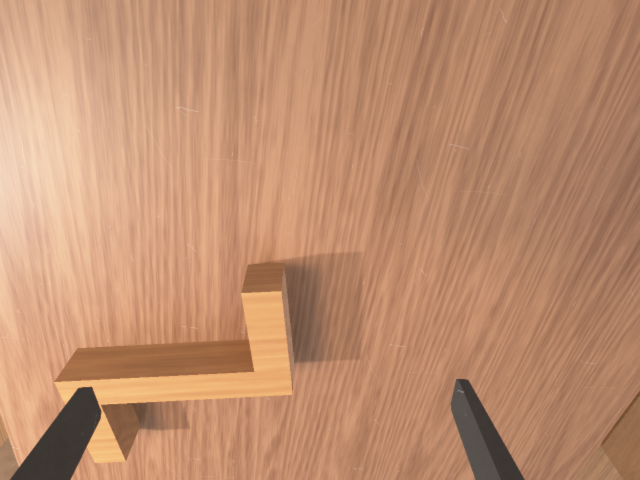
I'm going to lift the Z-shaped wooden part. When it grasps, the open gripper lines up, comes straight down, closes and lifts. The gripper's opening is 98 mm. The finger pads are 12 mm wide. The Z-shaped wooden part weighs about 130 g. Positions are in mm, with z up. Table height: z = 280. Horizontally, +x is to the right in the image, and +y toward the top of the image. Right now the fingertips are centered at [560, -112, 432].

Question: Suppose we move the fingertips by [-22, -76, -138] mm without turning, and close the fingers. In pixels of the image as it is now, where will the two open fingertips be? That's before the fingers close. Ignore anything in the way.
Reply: [189, 305] and [338, 303]

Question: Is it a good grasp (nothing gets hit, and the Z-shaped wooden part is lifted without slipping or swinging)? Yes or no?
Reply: Yes

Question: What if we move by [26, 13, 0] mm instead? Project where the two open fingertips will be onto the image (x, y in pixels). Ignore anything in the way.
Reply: [186, 363] and [559, 356]

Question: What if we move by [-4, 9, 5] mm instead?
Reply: [61, 390] and [448, 382]

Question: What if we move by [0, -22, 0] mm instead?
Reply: [116, 449] and [442, 441]

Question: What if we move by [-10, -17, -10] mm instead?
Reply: [92, 413] and [404, 406]

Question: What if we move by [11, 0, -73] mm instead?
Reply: [199, 259] and [426, 256]

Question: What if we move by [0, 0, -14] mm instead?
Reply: [117, 361] and [439, 355]

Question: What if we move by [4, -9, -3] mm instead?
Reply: [122, 411] and [458, 404]
